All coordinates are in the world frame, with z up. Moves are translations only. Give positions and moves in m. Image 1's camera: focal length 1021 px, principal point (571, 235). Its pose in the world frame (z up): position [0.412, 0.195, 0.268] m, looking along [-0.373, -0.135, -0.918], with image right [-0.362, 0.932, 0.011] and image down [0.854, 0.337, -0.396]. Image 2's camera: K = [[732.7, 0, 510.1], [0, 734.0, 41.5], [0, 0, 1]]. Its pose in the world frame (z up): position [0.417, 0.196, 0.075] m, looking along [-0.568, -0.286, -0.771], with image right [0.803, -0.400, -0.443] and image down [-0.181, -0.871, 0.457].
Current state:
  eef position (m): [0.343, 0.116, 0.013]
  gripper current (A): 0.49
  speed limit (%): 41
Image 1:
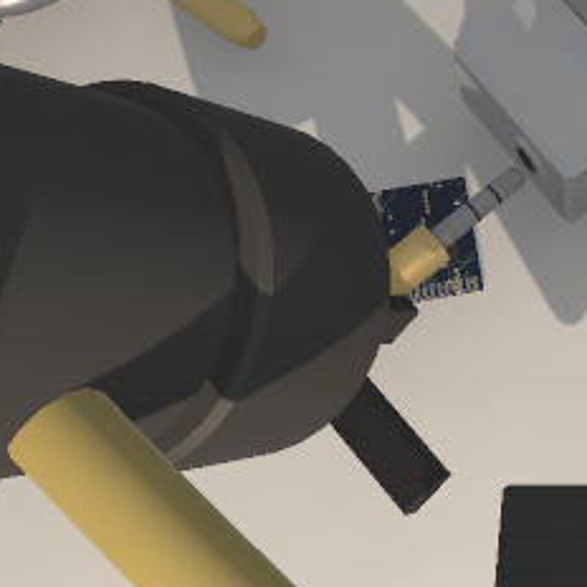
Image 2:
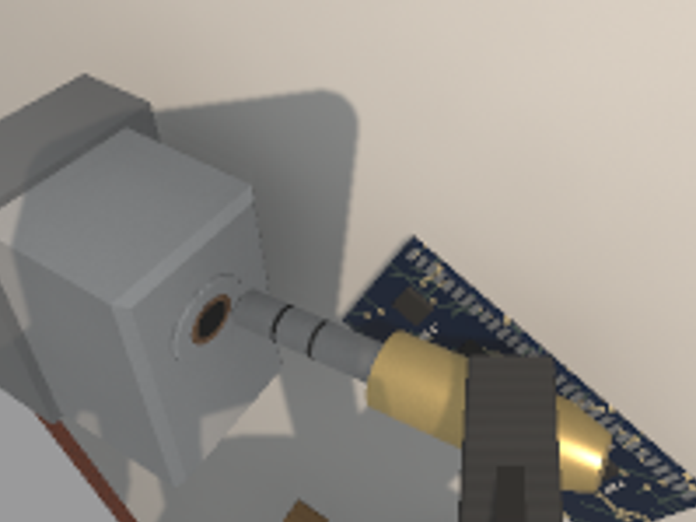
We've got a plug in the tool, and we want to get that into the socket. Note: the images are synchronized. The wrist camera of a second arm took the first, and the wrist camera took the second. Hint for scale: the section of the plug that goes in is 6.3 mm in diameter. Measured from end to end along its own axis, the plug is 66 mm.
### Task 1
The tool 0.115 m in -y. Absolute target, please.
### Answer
[0.343, 0.001, 0.013]
